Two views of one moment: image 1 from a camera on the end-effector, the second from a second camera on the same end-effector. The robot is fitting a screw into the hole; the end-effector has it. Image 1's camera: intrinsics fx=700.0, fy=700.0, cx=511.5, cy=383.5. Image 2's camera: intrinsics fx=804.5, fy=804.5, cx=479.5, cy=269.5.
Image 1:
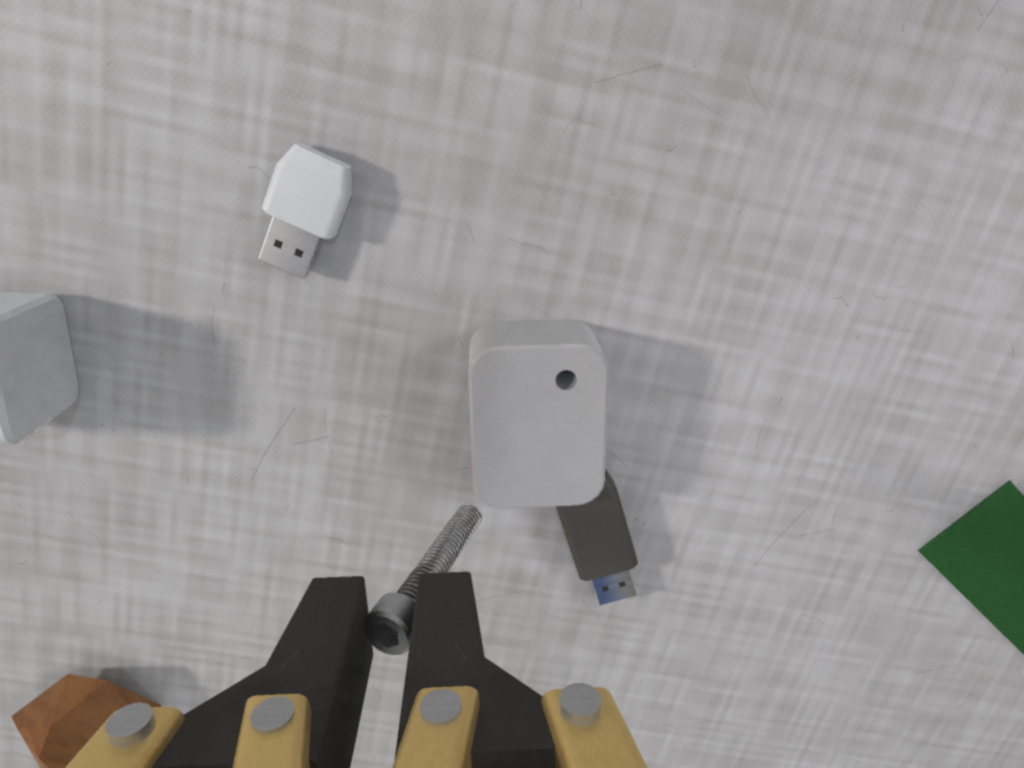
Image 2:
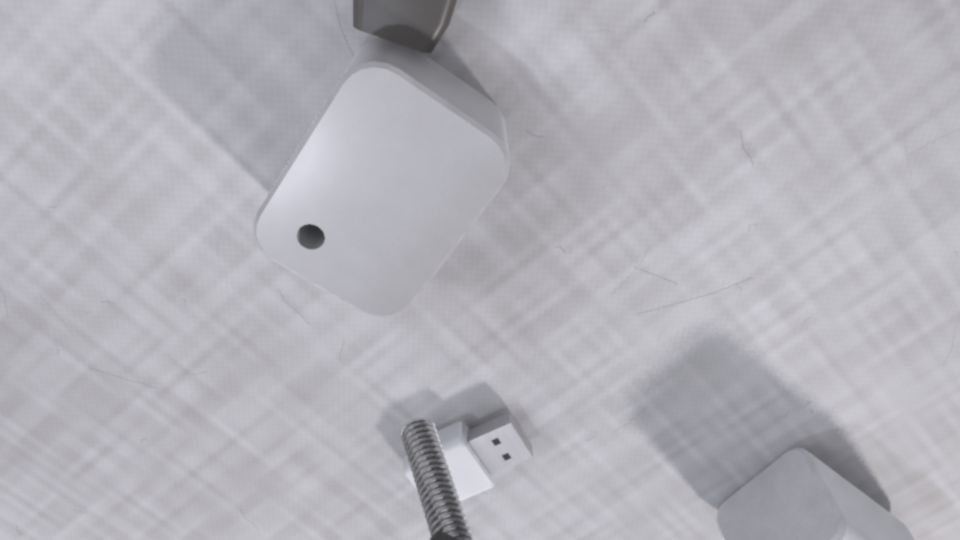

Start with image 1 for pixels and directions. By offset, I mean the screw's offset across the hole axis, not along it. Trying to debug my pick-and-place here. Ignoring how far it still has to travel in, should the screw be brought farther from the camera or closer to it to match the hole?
Closer
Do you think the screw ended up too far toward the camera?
No
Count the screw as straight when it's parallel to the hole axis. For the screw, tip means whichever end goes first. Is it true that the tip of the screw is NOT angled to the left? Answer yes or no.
yes
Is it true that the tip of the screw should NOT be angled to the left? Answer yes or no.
no
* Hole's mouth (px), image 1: (566, 380)
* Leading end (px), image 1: (470, 514)
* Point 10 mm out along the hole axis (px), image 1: (570, 395)
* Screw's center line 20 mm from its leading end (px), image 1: (424, 580)
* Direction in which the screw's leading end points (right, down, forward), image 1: [0.31, -0.36, 0.88]
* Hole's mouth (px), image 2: (310, 236)
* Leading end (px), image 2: (417, 429)
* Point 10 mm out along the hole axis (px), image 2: (300, 260)
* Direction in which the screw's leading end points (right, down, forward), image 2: [-0.30, -0.60, 0.74]
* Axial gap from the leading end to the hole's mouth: 48.1 mm
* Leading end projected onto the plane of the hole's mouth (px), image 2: (432, 270)
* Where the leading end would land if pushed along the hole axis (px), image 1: (473, 409)
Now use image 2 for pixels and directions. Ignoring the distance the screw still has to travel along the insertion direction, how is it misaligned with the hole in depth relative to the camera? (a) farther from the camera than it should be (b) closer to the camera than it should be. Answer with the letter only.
a
